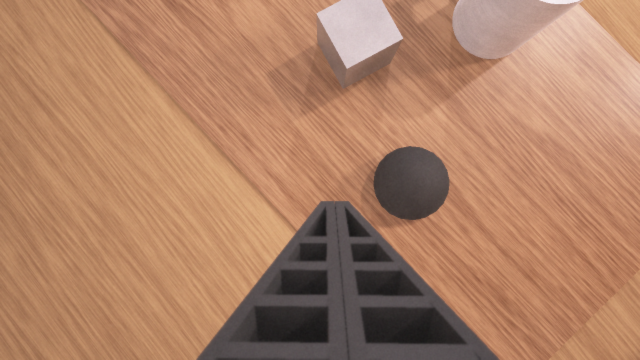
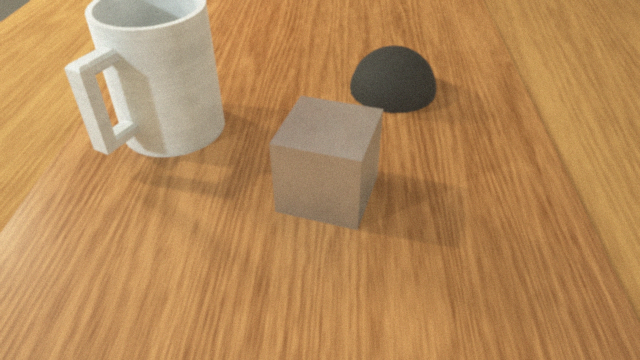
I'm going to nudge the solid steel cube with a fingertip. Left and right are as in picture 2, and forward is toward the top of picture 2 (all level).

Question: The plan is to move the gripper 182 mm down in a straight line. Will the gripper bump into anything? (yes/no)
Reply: no
